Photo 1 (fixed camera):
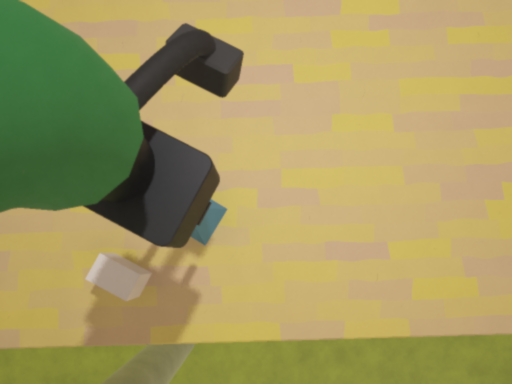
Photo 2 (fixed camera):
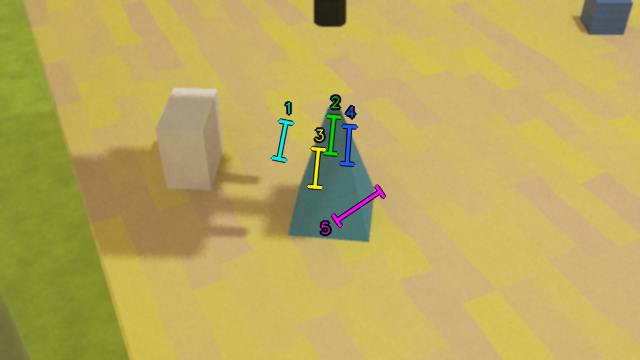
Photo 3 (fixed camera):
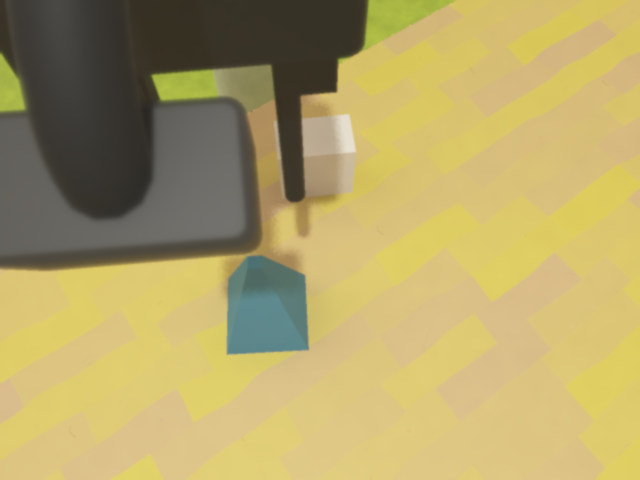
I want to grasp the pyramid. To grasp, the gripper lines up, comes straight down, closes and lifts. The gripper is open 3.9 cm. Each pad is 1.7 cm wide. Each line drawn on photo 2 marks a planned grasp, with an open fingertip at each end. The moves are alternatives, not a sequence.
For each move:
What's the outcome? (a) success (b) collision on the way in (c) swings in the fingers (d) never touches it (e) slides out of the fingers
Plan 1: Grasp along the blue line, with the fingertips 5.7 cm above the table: a
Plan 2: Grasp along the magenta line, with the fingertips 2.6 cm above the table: e
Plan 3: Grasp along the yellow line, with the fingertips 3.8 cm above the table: a
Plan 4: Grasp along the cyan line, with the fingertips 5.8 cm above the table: d
